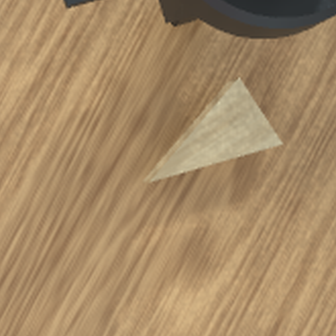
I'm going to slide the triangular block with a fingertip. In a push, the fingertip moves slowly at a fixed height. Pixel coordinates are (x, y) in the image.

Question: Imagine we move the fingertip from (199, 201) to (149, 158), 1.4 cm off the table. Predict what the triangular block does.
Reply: It slides, and turns clockwise by about 30° (seen from above).
